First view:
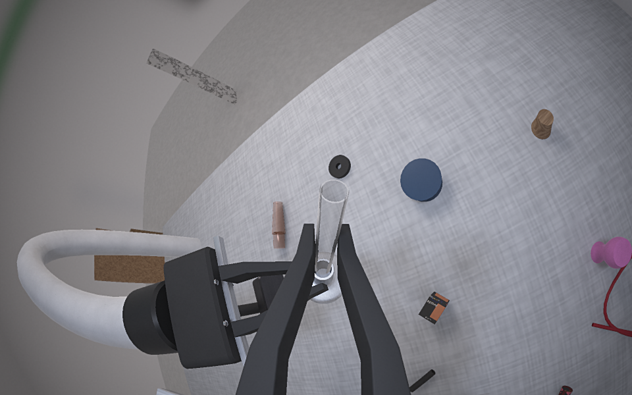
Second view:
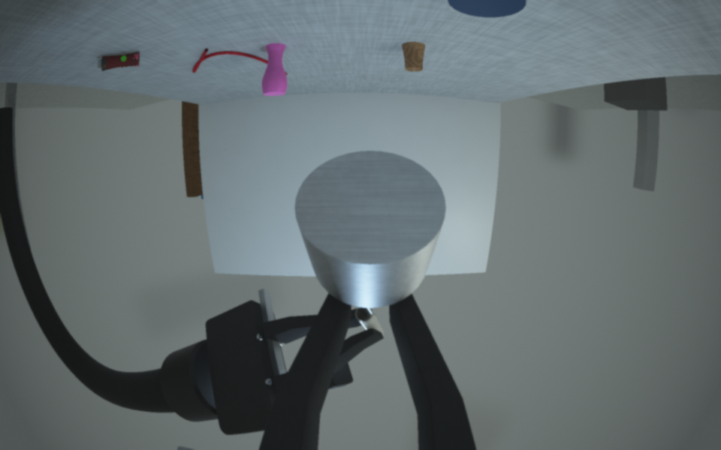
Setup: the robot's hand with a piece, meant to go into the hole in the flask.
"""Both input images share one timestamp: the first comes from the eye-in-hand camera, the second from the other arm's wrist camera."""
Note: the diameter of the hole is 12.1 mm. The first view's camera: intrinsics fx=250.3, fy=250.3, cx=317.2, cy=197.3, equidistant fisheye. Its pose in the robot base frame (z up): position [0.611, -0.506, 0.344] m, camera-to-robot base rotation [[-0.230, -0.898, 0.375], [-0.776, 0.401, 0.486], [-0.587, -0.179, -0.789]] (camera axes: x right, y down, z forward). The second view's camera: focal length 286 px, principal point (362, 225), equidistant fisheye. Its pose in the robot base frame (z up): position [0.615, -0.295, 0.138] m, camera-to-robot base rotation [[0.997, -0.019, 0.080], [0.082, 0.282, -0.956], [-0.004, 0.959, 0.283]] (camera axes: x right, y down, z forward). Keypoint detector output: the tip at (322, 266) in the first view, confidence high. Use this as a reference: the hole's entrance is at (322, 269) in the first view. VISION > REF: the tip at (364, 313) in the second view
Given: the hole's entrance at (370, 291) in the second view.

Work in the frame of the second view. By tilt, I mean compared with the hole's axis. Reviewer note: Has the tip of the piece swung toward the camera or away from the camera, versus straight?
The tip has swung 6° toward the camera.
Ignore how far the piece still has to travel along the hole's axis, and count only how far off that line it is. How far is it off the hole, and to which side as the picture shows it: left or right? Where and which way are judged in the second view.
3.5 mm to the left
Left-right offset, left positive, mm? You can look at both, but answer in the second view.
3.5 mm
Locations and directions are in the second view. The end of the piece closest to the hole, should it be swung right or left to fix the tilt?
It should be swung right.
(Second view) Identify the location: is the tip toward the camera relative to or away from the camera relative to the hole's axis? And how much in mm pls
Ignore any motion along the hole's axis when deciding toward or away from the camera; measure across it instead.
Toward, 0.9 mm
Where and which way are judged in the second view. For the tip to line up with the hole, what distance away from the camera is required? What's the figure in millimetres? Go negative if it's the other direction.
0.9
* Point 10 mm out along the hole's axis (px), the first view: (322, 266)
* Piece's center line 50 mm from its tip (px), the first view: (329, 223)
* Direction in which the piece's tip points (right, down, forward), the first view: [-0.04, 0.58, 0.81]
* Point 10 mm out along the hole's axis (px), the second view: (370, 300)
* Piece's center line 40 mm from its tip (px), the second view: (372, 326)
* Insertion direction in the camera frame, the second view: [-0.02, -0.60, -0.80]
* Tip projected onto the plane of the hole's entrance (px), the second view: (362, 293)
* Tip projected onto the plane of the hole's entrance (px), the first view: (323, 274)
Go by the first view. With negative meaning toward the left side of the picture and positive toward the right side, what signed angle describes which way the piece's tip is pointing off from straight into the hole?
-4°
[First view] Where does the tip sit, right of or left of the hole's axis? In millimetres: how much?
Right, 0.1 mm
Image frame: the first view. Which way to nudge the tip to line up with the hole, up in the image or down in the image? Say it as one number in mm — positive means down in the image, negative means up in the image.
-3.6
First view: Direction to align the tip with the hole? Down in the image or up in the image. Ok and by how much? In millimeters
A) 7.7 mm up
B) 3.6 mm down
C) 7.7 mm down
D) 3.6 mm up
D
